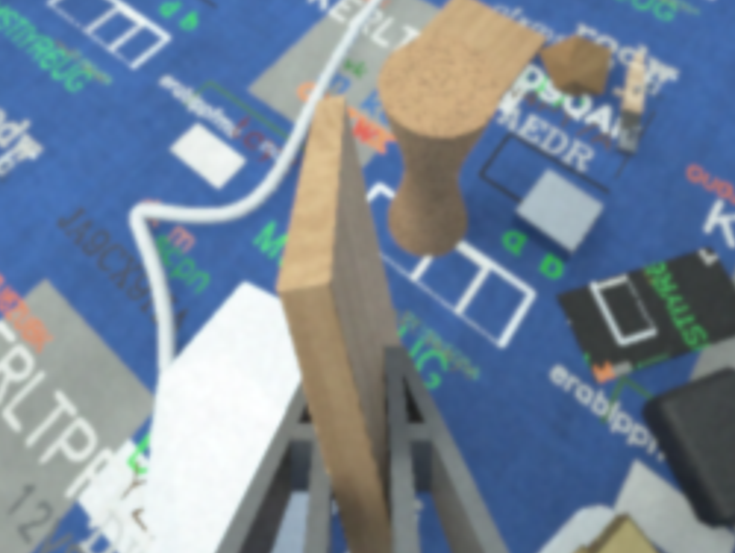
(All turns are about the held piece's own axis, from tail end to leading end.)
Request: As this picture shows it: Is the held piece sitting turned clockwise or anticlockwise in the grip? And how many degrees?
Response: anticlockwise, 12 deg

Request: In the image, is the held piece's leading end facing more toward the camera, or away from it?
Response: away
